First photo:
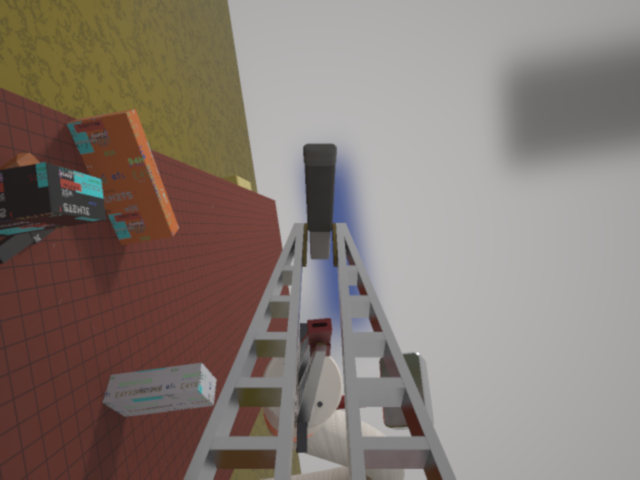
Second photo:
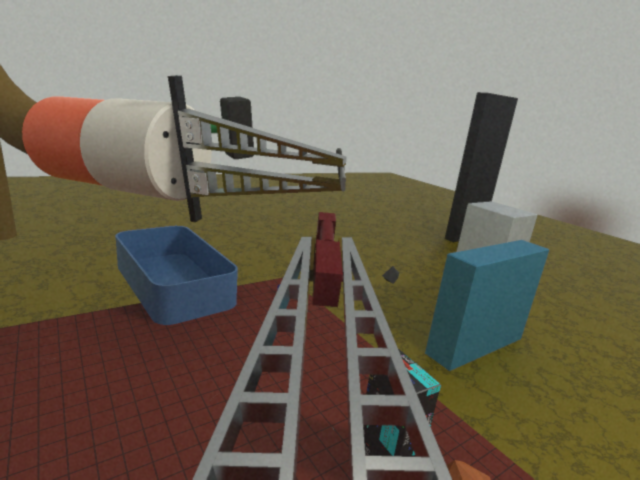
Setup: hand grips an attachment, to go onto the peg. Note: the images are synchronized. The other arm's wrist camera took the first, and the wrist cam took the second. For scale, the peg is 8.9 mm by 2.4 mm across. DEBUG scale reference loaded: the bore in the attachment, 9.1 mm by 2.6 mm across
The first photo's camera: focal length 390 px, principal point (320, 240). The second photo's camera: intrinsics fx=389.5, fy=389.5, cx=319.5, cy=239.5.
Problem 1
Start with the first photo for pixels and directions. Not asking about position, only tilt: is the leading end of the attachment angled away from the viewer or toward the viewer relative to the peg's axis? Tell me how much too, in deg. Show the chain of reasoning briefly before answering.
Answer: Leading end at (319, 324)
30 mm back along its center line: (319, 340)
If it were straight, that would be at (319, 340)
The difference has a component of 0.0 px toward the viewer
At about 1.54 px/mm, that's 0.0 / 1.54 = 0.0 mm
Its rear end leans asin(0.0 / 30) = 0° that way
Answer: 0°
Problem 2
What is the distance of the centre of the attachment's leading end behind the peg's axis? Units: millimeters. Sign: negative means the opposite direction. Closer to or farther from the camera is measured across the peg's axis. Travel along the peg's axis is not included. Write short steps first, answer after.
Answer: The first photo: leading end at (319, 324), peg at (319, 257)
The second photo: leading end at (325, 226), peg at (343, 184)
Let g be the gap along the axis, d the offset away from the first photo's camera, and s the offset to the right in the first photo
s ≈ -0.3 mm
In the first photo it looks 38.8 mm out along the axis: 0.49 g - 0.87 d = 38.8
In the second photo it looks -11.3 mm across the axis (right is positive): 0.98 d + 0.19 s = -11.3
Solving: g = 58.8 mm, d = -11.5 mm
Answer: -11.5
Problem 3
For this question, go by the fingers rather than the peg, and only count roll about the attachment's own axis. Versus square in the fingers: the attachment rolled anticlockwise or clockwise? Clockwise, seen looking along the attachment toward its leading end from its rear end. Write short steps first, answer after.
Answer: Across its leading end, its midline runs from (307, 326) to (331, 323)
Square in the fingers, that would run from (307, 324) to (331, 324)
So it's rolled about 5° clockwise
Answer: clockwise
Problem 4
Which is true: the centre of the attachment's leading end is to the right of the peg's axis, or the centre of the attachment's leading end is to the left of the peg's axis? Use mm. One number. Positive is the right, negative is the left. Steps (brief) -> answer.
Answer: Leading end at (319, 324), peg at (319, 257)
Gap along the axis ≈ 59.1 mm
Pushed straight on, it lands at (319, 279)
Its miss has a component of 0.6 px to the left
Scale that way ≈ 2.21 px/mm
Offset = 0.6 / 2.21 = 0.3 mm
Answer: -0.3
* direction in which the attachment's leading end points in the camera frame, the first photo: [0.00, -0.53, -0.85]
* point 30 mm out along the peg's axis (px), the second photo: (346, 203)
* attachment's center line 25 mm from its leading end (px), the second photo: (326, 252)
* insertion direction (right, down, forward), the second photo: [0.00, -0.45, 0.89]
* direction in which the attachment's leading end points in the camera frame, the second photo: [0.00, -0.45, 0.89]
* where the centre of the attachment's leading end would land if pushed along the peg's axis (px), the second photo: (324, 184)
